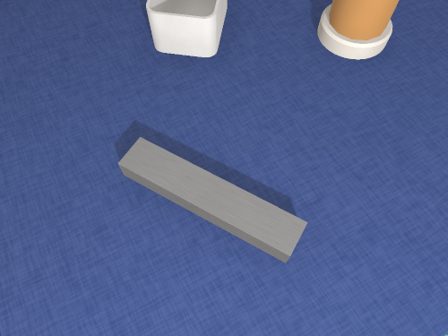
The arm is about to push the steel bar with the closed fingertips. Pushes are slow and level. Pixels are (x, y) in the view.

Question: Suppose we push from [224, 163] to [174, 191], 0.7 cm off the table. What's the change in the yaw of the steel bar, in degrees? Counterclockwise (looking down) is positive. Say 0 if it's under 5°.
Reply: 20
